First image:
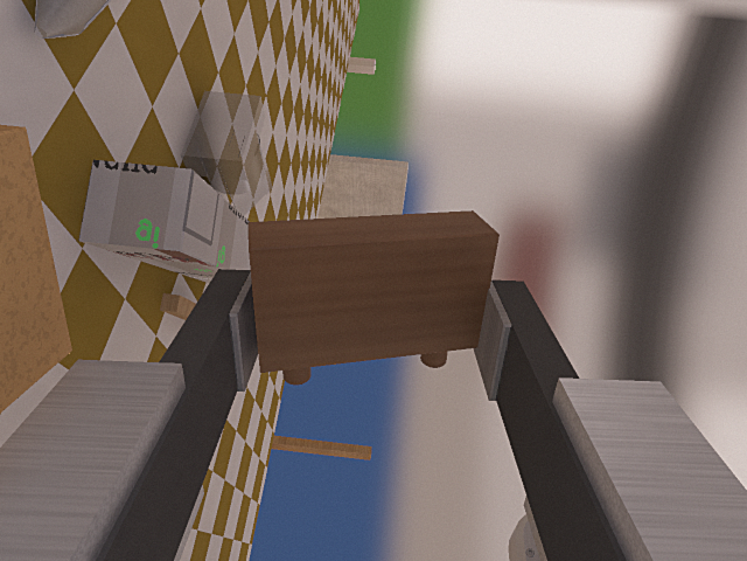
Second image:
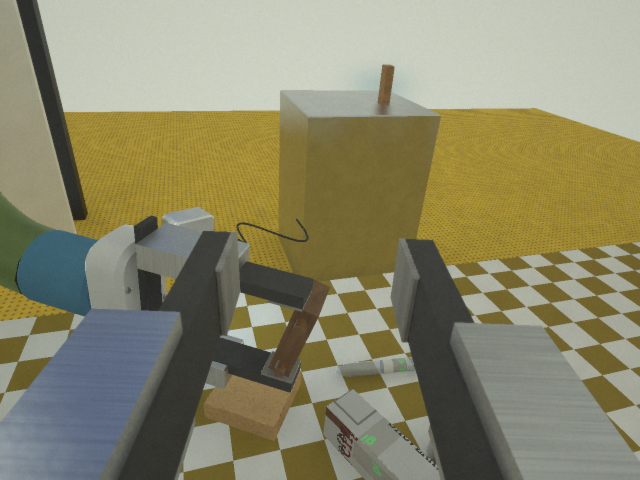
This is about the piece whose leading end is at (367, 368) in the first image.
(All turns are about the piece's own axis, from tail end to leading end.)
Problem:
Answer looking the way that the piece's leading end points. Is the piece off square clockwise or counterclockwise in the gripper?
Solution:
counterclockwise
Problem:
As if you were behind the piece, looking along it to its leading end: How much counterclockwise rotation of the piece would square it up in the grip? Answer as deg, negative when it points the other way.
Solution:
-14
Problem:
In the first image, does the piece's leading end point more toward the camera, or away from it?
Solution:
away
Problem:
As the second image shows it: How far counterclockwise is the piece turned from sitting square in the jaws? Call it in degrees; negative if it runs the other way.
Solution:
-14
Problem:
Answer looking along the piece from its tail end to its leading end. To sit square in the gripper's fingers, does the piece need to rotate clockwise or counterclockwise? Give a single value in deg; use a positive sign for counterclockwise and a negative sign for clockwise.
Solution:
-14
